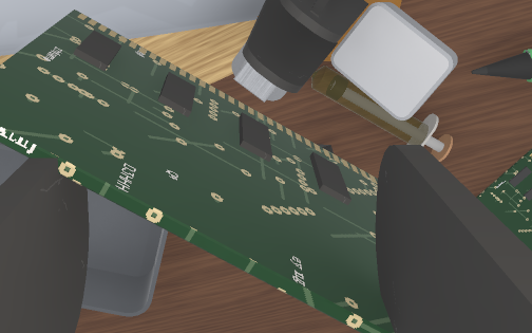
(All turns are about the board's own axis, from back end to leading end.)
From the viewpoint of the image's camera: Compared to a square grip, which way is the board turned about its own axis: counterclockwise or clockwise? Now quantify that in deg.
Clockwise, 30°
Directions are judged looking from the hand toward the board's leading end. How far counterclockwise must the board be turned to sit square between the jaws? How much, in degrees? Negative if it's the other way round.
+30
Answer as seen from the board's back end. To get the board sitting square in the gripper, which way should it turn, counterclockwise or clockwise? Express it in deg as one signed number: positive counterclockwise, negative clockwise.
+30
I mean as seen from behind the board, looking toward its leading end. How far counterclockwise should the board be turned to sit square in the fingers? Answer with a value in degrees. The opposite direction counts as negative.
+30
